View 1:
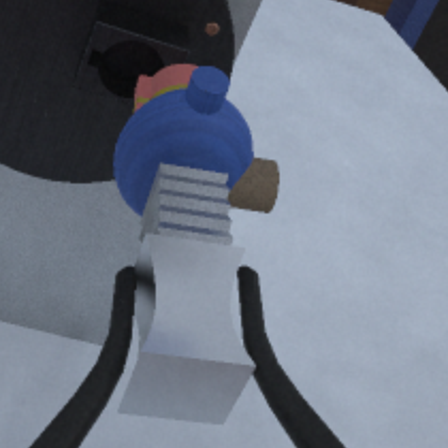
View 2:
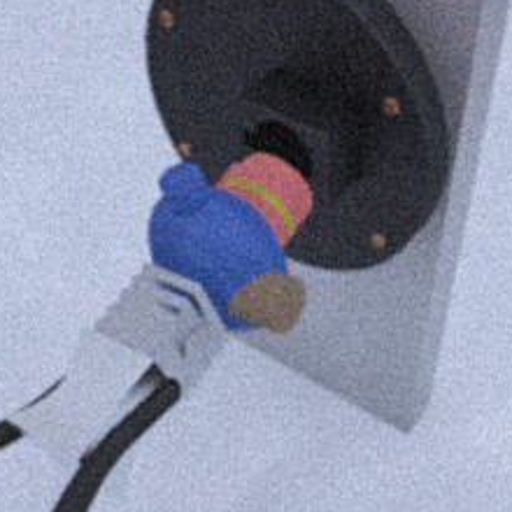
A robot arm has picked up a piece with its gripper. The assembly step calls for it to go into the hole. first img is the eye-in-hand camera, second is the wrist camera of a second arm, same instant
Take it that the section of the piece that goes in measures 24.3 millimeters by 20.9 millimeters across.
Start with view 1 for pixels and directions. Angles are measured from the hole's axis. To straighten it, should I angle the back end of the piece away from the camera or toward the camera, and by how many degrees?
Toward the camera, 13 degrees

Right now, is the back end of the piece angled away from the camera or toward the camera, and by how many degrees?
Away from the camera, 13 degrees

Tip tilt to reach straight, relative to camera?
13° away from the camera.

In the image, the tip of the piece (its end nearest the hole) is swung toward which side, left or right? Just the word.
right

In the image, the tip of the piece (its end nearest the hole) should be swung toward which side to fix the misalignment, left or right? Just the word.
left

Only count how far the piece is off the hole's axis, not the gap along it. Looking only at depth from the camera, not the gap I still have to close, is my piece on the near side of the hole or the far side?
It's on the near side.

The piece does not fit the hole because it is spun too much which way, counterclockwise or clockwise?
counterclockwise

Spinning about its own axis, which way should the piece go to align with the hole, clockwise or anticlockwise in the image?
It should go clockwise.

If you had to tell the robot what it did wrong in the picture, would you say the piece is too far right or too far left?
I'd say it's too far right.

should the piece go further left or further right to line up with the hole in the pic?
further left

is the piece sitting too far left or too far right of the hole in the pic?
too far right
